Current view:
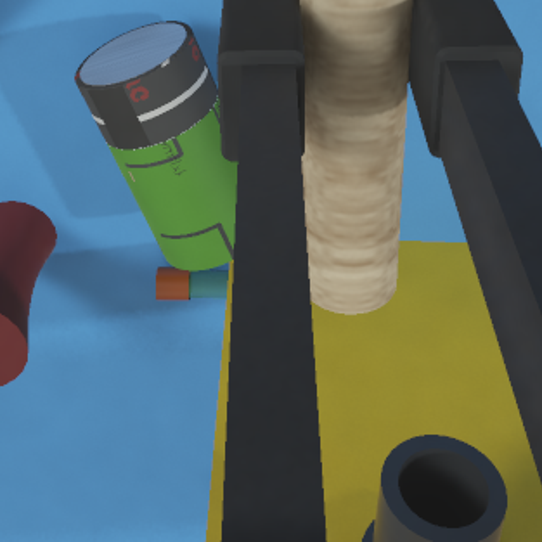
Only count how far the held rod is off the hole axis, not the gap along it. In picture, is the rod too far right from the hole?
No
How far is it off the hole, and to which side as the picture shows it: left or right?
19 mm to the left
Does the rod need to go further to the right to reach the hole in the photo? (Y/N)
Y
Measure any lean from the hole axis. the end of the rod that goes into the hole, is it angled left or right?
right
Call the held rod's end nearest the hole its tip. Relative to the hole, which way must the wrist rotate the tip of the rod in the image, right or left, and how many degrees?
Left, 3 degrees
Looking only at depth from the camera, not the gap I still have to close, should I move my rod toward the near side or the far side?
Toward the near side.
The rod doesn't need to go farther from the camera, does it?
No, it doesn't.
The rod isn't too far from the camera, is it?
Yes, it is.
